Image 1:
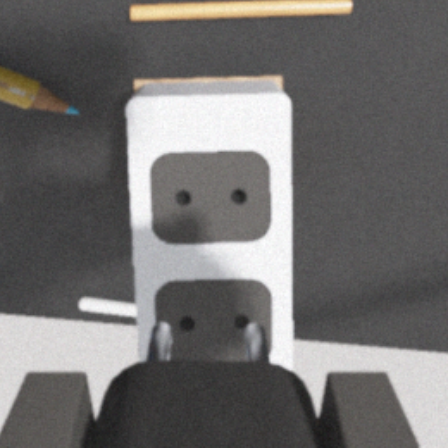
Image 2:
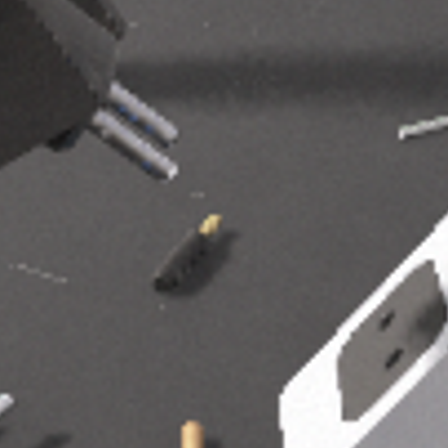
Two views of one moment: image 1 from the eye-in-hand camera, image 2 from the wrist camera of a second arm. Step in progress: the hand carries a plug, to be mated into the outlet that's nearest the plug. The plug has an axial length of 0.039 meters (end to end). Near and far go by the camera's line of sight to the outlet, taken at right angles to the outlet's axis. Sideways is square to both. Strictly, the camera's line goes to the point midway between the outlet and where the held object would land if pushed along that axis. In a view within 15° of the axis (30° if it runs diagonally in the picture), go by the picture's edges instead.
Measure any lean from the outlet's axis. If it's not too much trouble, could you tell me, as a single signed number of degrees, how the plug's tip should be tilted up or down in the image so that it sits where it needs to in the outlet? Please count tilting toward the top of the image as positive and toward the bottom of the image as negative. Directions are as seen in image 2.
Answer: -4.2°

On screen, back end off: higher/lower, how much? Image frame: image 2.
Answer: Lower, 4.2°

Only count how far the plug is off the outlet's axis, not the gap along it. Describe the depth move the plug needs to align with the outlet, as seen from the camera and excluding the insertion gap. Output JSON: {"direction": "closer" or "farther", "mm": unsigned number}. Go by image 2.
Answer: {"direction": "farther", "mm": 0.9}

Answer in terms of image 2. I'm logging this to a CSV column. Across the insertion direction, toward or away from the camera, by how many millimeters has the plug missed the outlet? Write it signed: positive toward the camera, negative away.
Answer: 0.9
